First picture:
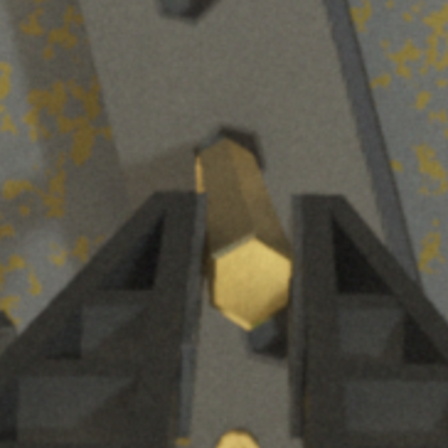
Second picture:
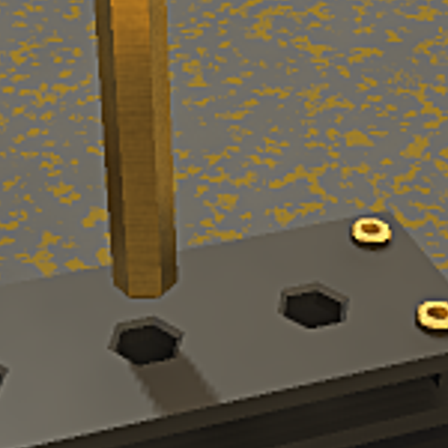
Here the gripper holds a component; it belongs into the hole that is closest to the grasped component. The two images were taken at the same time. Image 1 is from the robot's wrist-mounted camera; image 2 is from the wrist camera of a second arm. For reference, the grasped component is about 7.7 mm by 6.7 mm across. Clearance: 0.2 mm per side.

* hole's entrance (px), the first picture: [230, 159]
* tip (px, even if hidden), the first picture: [224, 169]
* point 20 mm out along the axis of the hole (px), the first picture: [214, 185]
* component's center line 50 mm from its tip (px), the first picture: [240, 234]
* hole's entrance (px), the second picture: [146, 340]
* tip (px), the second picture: [145, 285]
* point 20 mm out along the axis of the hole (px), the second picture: [145, 206]
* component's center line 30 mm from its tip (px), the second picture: [132, 48]
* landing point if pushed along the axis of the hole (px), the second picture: [145, 340]
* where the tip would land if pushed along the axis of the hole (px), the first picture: [230, 158]
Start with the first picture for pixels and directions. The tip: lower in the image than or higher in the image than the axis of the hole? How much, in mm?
0 mm
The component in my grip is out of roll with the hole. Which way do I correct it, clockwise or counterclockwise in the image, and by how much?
Counterclockwise, by 17°.
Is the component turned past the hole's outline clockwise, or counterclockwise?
clockwise
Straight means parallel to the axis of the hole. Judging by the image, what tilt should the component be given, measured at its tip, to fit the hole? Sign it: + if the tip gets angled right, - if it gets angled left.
7°
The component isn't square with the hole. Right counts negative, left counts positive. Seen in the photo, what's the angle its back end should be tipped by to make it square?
7°
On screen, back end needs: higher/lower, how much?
Lower, 2°
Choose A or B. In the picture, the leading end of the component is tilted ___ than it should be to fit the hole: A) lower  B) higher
A
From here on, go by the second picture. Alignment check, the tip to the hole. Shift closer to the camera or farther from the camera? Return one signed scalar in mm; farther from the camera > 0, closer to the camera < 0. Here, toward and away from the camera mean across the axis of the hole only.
0
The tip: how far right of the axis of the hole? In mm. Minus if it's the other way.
0
